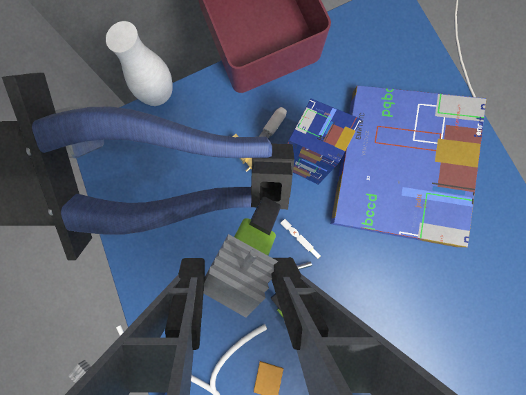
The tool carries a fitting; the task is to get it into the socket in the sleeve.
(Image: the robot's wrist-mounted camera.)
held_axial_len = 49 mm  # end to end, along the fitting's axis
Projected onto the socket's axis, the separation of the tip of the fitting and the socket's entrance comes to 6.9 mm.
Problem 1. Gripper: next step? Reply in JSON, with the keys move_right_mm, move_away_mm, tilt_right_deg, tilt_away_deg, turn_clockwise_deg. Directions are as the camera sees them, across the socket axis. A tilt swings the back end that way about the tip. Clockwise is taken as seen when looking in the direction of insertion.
{"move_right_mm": 0.3, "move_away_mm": -4.3, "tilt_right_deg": 13, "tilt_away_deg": -12, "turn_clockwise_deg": -23}
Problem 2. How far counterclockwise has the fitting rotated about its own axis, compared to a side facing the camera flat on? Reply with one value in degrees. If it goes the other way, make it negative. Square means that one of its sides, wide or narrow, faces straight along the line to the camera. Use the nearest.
-6.3
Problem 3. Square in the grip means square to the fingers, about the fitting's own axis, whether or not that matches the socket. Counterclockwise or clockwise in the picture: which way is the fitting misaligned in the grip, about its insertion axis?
clockwise
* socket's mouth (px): (270, 191)
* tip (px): (268, 206)
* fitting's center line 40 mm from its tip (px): (237, 276)
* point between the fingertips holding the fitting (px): (237, 266)
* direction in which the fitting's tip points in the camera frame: [0.40, -0.62, 0.67]
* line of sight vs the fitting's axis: 41.6 degrees
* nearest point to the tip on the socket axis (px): (270, 198)
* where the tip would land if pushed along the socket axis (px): (269, 200)
